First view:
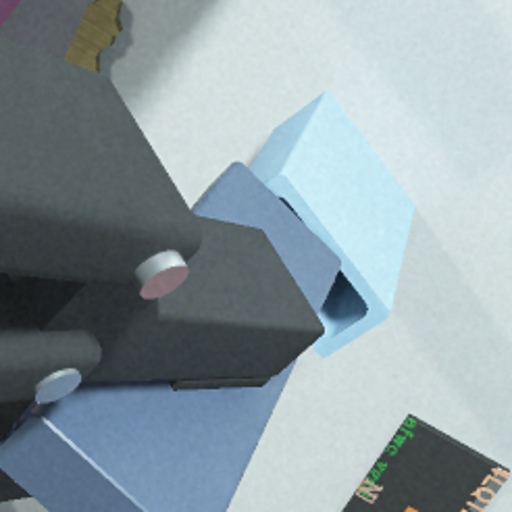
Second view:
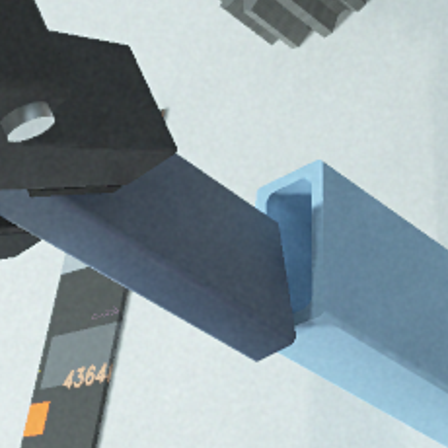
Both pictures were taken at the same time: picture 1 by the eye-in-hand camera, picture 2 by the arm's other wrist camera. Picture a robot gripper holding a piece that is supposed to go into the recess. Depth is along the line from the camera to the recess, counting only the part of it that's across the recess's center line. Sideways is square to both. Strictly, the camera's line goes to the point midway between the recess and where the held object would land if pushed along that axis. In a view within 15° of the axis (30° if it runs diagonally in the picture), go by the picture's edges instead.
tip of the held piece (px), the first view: (273, 227)
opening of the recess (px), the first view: (303, 268)
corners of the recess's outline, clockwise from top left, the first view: (232, 225), (279, 191), (373, 311), (325, 342)
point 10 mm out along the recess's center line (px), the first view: (292, 293)
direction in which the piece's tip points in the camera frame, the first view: [0.23, -0.46, 0.86]
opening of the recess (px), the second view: (287, 247)
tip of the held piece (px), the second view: (266, 290)
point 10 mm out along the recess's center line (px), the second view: (244, 220)
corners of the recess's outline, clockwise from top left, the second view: (265, 195), (311, 173), (312, 305), (263, 324)
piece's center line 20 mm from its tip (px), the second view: (176, 233)
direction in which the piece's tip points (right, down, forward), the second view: [0.70, 0.44, 0.57]
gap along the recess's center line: 3.1 mm
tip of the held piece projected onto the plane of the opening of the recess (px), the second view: (280, 298)
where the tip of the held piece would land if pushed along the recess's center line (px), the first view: (277, 221)

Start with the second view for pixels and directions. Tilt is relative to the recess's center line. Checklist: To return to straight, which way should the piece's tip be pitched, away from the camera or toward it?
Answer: The tip should be pitched 3° toward the camera.

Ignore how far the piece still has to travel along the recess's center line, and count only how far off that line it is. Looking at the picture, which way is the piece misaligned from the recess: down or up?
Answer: Down

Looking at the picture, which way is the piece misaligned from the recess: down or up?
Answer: Down

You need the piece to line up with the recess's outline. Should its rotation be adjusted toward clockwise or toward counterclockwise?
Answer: It should be adjusted toward clockwise.

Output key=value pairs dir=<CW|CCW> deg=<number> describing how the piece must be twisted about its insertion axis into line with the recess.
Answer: dir=CW deg=9

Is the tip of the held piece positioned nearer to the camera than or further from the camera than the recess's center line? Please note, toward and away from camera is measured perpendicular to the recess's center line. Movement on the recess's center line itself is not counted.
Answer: nearer
